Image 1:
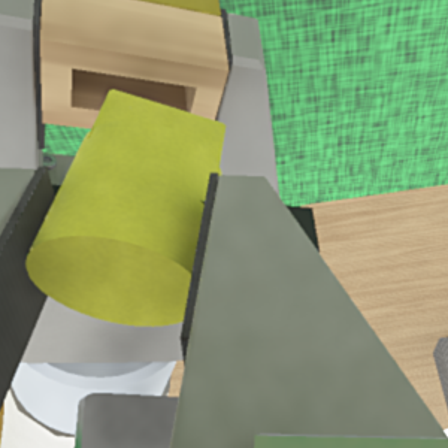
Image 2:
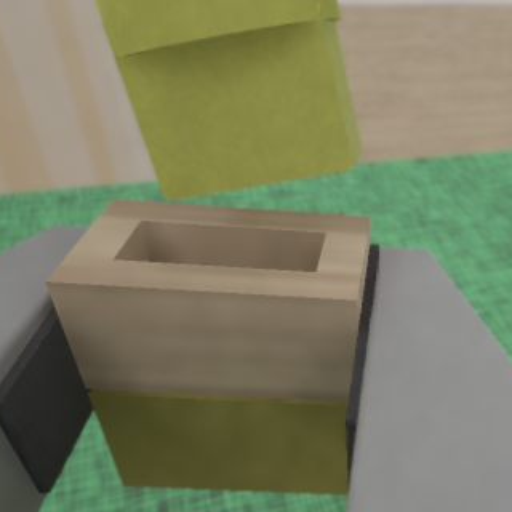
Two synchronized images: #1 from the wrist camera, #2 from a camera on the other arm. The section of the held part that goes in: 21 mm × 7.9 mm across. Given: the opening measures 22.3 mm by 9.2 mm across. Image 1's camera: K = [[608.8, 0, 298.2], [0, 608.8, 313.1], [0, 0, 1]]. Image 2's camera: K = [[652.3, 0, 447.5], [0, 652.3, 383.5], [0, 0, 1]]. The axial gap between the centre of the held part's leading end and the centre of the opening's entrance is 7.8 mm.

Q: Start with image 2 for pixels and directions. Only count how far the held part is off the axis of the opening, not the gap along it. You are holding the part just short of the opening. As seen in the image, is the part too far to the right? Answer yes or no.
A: Yes

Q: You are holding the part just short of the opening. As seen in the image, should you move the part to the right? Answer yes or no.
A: No

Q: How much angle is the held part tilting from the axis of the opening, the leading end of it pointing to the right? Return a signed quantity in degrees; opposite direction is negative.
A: 9

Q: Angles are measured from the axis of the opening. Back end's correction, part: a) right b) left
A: a

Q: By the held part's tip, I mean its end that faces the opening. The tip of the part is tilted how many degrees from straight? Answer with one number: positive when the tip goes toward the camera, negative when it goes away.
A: +18°

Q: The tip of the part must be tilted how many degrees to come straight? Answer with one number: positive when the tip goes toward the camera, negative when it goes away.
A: -18°

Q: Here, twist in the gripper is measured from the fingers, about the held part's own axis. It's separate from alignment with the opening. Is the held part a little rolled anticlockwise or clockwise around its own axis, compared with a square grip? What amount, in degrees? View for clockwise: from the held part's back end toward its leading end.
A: clockwise, 16°

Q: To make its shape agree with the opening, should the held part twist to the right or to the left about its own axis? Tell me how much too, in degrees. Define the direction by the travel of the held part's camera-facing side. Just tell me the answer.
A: right, 1°
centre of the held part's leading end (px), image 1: (166, 124)
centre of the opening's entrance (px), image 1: (134, 97)
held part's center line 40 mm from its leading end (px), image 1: (123, 266)
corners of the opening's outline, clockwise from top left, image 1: (71, 68), (196, 87), (188, 122), (70, 107)
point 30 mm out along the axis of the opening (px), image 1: (139, 226)
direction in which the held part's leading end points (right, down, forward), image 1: [0.00, -0.71, 0.71]
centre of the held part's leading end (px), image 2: (268, 179)
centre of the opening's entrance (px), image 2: (225, 245)
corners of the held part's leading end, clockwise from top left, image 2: (170, 200), (195, 187), (359, 159), (350, 170)
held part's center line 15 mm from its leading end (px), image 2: (226, 29)
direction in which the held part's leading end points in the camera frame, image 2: [0.16, 0.88, 0.45]
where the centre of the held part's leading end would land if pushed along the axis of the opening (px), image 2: (274, 241)
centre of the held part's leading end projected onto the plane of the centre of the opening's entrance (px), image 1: (164, 94)
